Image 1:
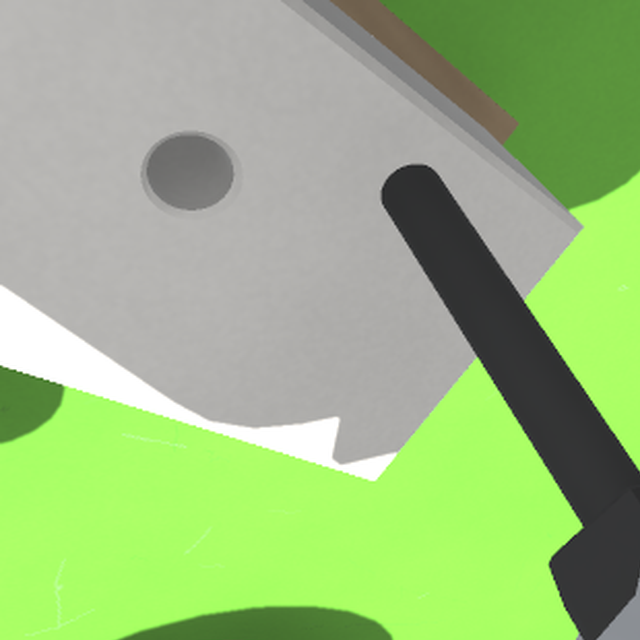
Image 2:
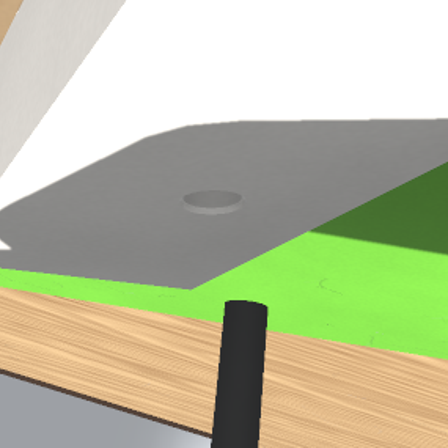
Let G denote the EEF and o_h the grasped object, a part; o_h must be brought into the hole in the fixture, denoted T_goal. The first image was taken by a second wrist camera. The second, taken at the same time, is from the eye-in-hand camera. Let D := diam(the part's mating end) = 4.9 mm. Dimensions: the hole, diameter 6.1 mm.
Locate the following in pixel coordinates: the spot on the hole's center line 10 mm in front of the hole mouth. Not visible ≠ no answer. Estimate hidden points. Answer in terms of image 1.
(237, 245)
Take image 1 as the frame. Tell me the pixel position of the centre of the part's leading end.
(411, 191)
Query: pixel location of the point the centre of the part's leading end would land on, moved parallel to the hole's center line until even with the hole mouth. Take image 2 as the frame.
(243, 241)
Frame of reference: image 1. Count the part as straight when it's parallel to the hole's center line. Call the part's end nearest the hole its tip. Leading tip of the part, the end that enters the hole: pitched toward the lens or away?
Toward the lens
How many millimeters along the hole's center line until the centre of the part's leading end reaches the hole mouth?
7.4 mm
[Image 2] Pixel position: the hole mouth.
(212, 202)
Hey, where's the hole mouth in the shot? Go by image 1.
(193, 176)
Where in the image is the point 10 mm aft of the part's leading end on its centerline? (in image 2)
(238, 401)
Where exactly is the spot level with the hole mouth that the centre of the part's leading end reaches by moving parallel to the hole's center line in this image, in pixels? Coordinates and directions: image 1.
(373, 147)
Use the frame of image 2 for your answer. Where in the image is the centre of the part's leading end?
(246, 305)
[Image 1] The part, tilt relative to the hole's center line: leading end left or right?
Right
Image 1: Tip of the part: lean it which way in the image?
Left
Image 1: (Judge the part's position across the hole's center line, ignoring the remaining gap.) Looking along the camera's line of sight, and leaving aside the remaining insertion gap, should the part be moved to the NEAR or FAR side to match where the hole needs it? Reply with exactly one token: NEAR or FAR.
NEAR
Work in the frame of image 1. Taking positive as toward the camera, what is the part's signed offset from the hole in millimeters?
-6.1 mm
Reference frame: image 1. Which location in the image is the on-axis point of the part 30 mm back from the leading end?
(595, 473)
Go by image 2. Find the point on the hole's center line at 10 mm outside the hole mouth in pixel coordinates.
(214, 302)
